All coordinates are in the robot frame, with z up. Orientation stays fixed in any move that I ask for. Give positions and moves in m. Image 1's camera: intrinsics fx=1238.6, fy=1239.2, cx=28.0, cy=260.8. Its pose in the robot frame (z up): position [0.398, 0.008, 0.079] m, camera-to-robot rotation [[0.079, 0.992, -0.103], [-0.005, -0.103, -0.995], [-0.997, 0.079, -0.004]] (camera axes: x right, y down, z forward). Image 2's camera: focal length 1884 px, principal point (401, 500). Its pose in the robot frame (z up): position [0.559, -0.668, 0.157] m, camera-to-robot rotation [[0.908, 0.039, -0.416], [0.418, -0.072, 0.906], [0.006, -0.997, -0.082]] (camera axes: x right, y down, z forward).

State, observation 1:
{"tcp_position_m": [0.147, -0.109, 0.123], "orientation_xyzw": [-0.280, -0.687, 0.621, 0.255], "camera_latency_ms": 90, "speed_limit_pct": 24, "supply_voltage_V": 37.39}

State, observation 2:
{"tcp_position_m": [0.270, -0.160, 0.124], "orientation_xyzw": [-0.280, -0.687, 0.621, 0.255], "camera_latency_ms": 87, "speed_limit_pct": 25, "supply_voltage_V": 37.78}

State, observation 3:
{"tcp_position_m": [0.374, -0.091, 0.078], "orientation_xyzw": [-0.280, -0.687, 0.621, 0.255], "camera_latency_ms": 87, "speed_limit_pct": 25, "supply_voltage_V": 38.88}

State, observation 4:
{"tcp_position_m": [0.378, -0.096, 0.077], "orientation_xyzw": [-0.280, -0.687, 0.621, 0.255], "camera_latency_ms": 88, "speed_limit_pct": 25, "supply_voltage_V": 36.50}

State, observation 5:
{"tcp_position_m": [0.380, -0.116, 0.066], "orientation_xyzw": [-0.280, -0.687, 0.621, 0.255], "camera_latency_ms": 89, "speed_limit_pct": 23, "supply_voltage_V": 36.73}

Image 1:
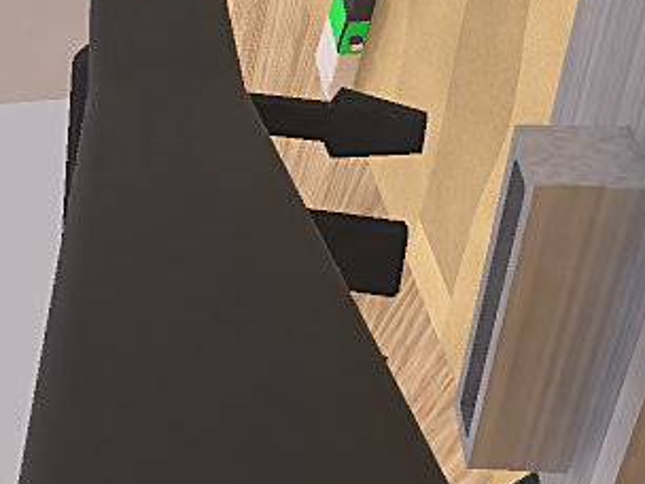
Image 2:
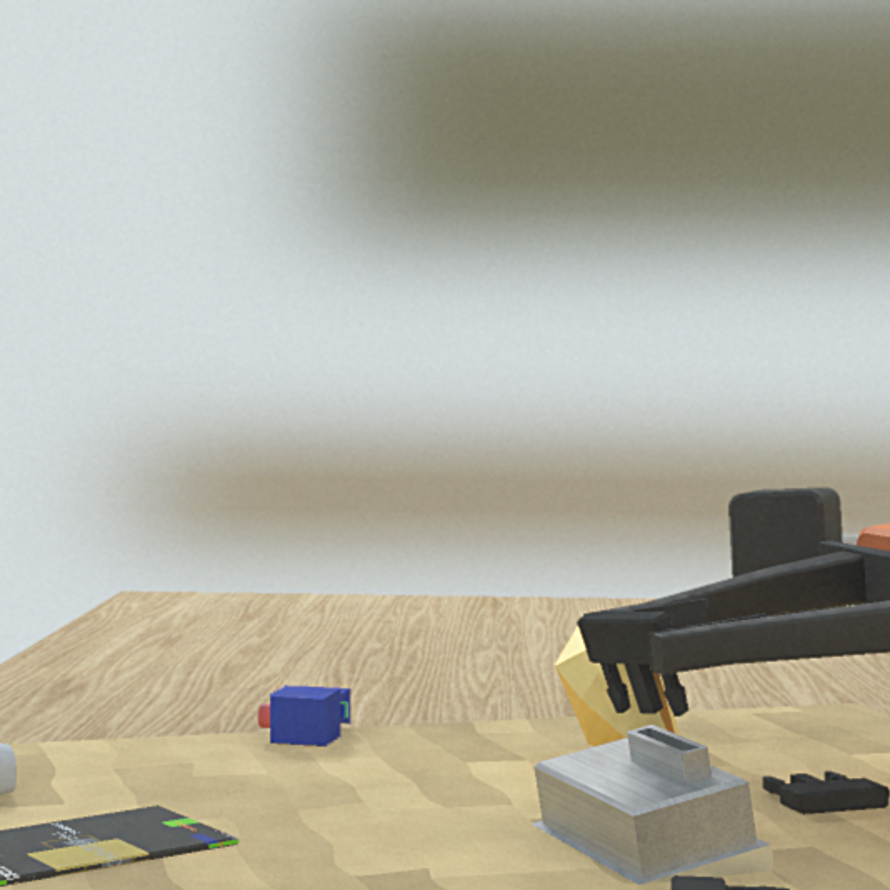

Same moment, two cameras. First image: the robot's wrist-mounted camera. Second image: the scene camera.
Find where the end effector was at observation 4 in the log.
[0.378, -0.096, 0.077]

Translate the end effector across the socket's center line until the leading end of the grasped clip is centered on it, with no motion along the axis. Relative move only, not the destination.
[0.004, -0.002, 0.000]

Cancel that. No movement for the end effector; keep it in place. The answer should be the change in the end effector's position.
[0.000, 0.000, 0.000]
